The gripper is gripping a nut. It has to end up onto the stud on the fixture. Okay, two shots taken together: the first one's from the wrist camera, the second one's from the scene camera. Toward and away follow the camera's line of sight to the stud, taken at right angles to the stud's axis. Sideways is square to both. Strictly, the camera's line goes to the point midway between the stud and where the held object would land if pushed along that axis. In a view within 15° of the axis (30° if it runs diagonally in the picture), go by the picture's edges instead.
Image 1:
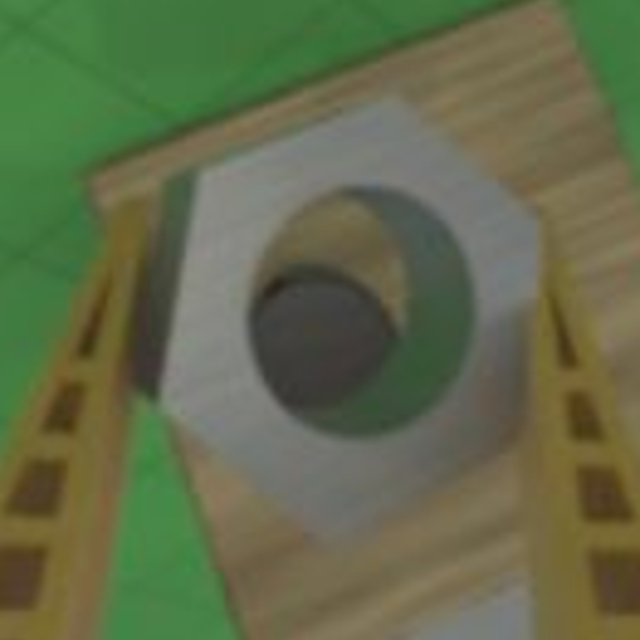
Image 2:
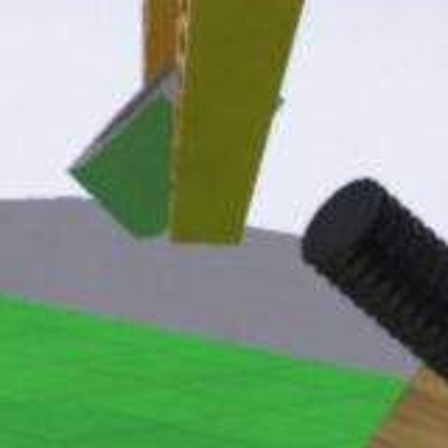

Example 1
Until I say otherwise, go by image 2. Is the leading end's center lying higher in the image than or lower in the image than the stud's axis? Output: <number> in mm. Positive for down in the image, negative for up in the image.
9.9
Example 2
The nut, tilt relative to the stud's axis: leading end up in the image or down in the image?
Down
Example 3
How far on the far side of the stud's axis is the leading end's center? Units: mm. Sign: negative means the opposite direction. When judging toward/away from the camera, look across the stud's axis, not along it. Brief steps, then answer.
Leading end at (210, 171), stud at (337, 218)
Gap along the axis ≈ 28.5 mm
Pushed straight on, it lands at (306, 253)
Its miss has a component of 0.3 px away from the camera
Scale that way ≈ 2.03 px/mm
Offset = 0.3 / 2.03 = 0.1 mm
Final answer: 0.1
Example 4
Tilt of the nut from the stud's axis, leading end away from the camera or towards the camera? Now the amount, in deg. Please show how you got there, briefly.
If it were straight, the nut would be seen about 68° from end-on
It's seen about 83° from end-on
Its tail end leans 83 - 68 = 15° away from the camera, so its leading end points towards the camera
Final answer: Towards, 15°
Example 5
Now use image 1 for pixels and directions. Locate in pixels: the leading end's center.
(308, 298)
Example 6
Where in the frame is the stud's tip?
(318, 362)
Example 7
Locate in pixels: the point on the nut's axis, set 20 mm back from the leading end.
(364, 308)
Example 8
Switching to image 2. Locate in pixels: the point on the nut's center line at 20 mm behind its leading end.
(140, 102)
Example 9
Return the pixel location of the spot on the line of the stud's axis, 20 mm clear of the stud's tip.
(271, 160)
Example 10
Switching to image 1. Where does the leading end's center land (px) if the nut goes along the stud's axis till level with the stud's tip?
(306, 288)
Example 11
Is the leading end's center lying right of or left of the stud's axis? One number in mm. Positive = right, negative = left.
-1.9
